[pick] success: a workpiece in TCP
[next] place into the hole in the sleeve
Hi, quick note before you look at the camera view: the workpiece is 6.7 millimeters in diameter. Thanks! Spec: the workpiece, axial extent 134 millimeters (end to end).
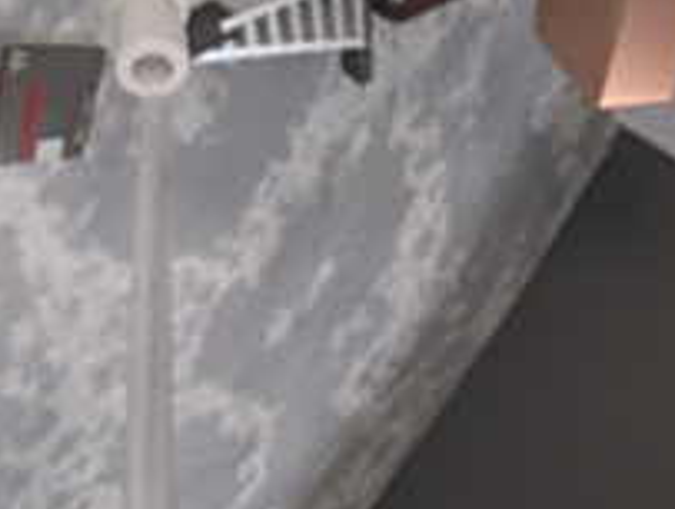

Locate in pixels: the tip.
(154, 107)
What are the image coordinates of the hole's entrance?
(152, 69)
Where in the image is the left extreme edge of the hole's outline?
(131, 71)
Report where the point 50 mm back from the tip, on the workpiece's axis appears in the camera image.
(151, 296)
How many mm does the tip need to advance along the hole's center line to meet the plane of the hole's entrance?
9.7 mm
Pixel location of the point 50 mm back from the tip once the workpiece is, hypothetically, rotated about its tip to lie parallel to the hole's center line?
(173, 313)
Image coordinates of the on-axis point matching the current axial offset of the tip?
(154, 99)
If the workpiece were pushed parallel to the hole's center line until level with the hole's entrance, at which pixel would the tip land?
(151, 77)
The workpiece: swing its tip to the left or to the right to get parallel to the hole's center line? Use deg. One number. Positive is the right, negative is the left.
-4
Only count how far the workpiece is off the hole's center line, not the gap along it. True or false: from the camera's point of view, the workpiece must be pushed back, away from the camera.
False
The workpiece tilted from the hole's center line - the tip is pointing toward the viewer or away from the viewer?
away
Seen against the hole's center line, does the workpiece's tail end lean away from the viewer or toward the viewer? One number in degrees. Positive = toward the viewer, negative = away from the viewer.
5
